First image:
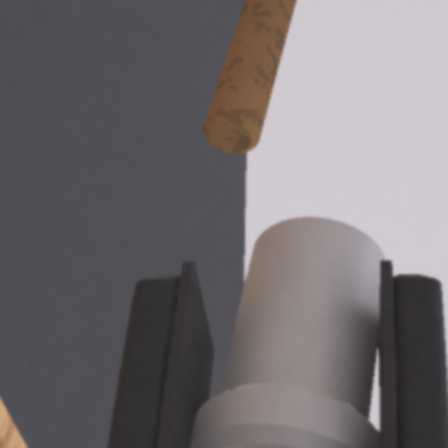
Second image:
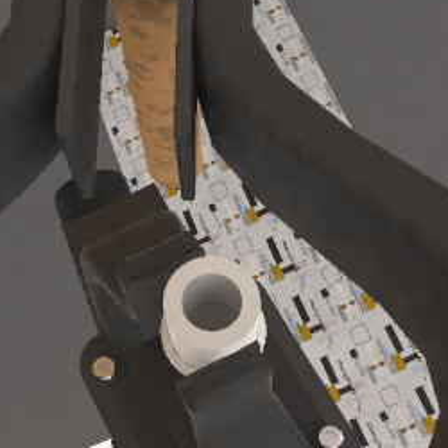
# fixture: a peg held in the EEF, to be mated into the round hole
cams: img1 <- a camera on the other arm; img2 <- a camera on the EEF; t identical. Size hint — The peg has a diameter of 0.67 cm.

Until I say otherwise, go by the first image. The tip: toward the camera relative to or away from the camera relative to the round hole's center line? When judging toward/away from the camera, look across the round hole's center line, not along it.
away

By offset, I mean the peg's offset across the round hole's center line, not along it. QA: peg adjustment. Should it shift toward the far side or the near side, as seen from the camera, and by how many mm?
Near side, 5 mm

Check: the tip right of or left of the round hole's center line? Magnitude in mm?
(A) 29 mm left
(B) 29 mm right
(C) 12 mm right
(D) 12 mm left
D

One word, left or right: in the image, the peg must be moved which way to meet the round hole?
right
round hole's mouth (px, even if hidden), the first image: [319, 263]
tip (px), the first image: [230, 137]
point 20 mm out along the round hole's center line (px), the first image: [344, 128]
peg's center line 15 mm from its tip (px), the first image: [253, 59]
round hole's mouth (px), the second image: [211, 302]
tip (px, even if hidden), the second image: [175, 165]
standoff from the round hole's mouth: 20 mm
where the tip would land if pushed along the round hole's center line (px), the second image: [181, 215]
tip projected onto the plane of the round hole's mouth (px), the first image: [191, 268]

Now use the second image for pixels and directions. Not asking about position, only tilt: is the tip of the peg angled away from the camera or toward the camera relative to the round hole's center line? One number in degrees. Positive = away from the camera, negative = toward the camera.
-1
